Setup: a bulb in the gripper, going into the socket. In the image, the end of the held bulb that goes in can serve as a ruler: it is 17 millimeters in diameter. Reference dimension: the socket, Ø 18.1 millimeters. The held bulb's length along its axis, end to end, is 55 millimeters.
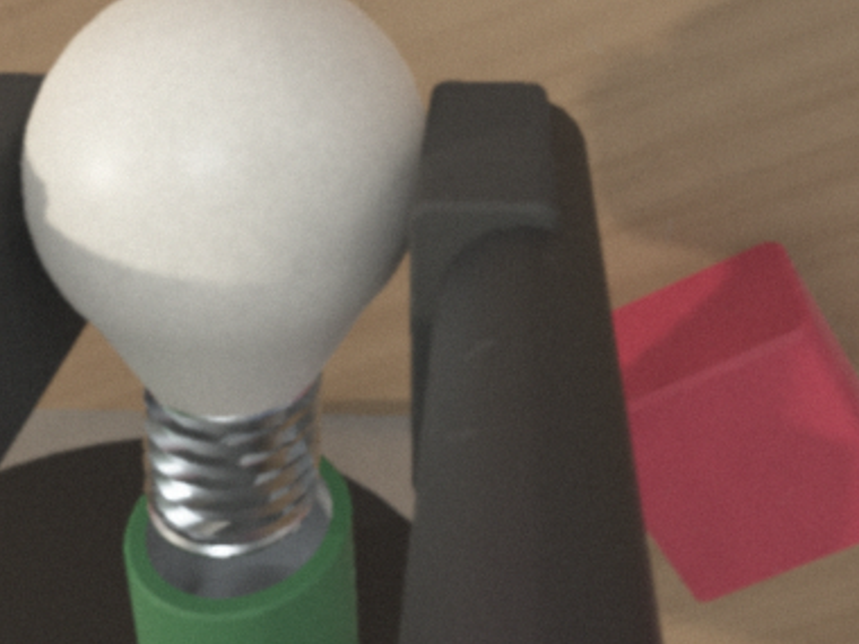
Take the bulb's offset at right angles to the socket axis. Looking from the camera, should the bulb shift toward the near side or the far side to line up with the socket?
Near side

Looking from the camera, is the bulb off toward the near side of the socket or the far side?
Far side

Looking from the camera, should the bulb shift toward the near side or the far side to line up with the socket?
Near side

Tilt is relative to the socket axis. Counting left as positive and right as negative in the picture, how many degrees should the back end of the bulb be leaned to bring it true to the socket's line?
5°
